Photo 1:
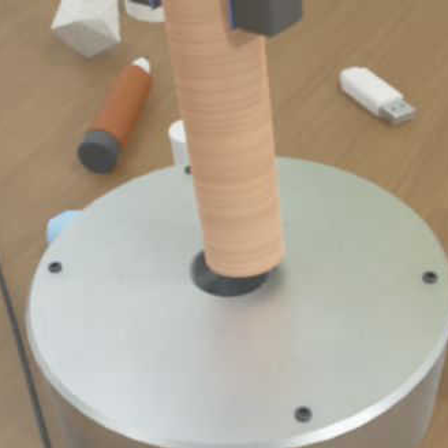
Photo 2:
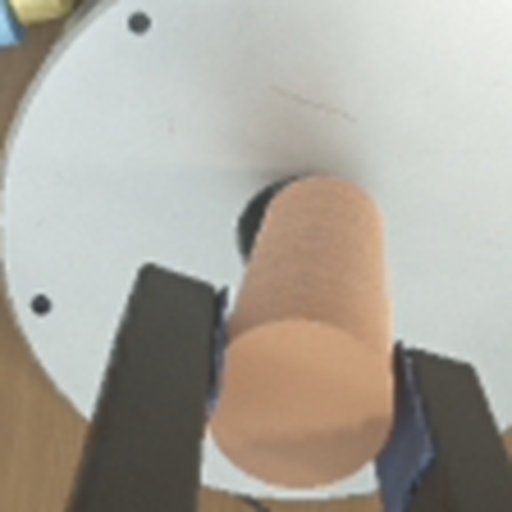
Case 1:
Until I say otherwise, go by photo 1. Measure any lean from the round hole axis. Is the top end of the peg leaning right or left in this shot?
Left.

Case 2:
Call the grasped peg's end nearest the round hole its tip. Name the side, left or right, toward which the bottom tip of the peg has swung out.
right

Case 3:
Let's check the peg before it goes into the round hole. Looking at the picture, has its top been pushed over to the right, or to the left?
Left

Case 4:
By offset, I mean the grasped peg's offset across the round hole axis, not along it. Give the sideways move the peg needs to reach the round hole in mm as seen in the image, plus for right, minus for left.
-4.8 mm

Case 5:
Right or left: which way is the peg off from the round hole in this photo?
It's off to the right.

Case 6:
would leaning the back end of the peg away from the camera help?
no
